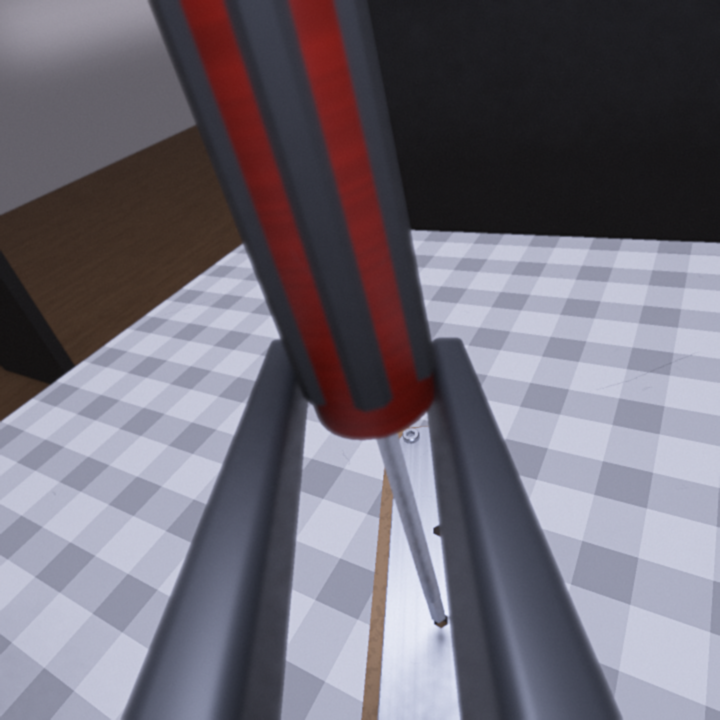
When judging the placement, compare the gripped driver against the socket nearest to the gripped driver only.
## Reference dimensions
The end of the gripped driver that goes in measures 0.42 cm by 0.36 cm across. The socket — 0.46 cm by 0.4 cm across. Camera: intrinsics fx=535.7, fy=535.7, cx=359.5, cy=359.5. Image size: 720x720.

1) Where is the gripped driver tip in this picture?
(438, 615)

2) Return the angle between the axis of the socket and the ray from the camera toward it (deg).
27 degrees

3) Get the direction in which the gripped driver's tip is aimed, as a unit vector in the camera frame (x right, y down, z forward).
[0.23, 0.78, 0.58]

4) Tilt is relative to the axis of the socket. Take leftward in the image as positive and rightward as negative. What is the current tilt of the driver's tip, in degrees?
-2°

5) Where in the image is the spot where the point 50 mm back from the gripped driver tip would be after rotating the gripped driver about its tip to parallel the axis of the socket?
(412, 489)

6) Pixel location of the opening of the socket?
(440, 620)

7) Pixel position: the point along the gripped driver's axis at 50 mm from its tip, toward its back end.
(402, 490)

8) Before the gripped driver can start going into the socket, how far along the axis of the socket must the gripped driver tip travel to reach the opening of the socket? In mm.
6.6 mm

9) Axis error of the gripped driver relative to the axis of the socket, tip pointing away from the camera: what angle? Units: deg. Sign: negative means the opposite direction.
0

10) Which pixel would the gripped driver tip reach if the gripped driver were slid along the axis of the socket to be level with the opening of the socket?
(441, 628)

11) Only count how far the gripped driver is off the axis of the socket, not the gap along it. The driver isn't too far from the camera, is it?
No, it isn't.

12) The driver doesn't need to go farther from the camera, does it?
Yes, it does.
